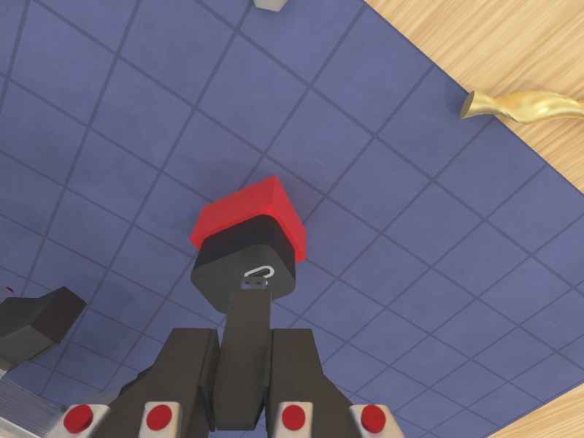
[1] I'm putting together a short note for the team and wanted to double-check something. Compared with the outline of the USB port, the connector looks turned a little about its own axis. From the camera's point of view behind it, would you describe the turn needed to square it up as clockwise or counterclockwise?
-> Counterclockwise
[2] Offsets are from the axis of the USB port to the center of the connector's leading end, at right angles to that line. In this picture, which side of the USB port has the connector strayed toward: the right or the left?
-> It has strayed toward the left.
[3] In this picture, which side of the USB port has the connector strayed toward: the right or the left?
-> It has strayed toward the left.
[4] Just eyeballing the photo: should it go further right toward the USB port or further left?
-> It should go further right.
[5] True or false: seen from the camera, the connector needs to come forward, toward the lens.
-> False
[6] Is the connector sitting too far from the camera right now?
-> No
